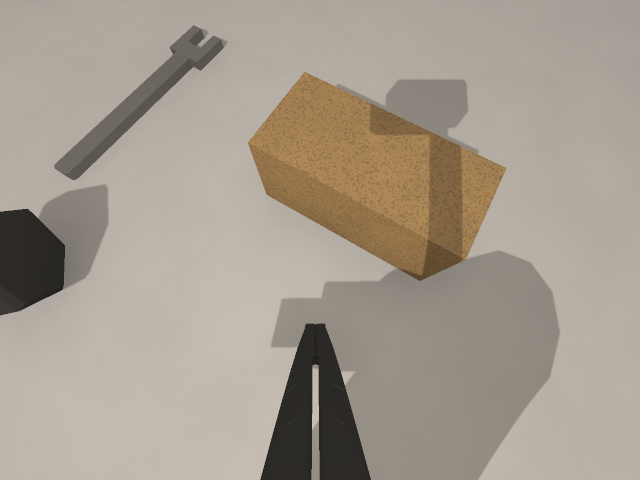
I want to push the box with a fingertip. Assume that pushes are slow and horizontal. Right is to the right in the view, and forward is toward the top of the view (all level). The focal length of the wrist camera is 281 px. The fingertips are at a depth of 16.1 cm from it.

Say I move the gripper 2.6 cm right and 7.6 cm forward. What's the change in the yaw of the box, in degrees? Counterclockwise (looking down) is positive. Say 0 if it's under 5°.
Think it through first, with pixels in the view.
The push goes from (315, 328) to (355, 207).
In the view, it goes mostly up.
The center of mass is at (366, 183). Projected to the push's height, it's at (362, 195).
The push's line passes through the center of mass.
Pushing up, through the center of mass, slides it with almost no turn.
Answer: 0
